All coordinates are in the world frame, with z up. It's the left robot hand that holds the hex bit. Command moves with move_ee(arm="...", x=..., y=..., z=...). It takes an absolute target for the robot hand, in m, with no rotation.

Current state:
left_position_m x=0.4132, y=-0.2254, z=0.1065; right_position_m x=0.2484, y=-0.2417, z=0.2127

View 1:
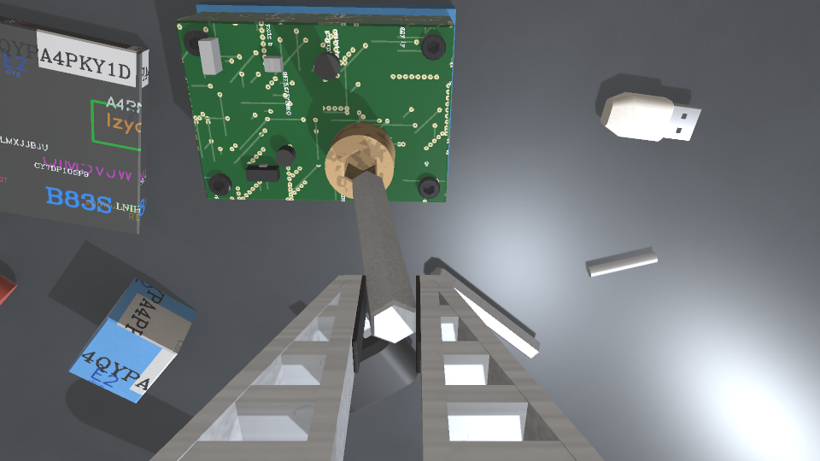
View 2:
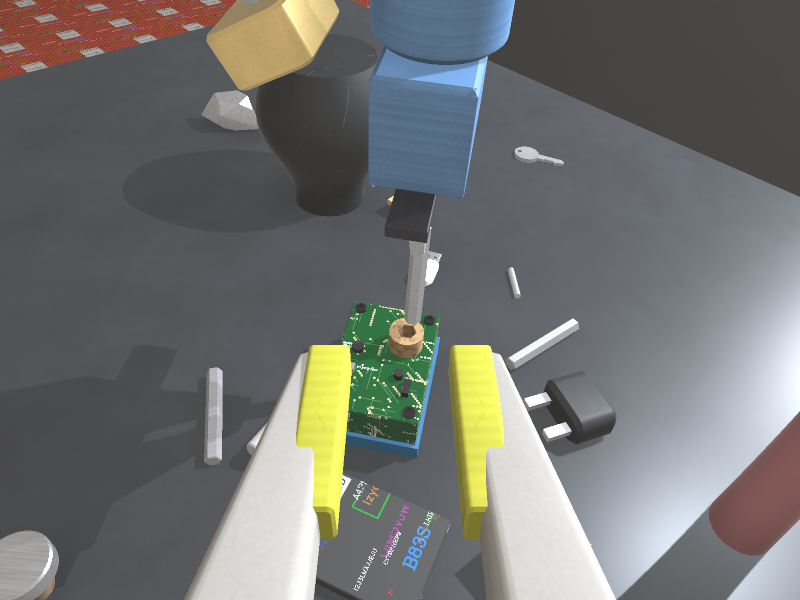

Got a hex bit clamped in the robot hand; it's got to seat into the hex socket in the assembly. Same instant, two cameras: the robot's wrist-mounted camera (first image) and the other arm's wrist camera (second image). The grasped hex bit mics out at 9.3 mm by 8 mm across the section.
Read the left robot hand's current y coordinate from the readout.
-0.2254 m
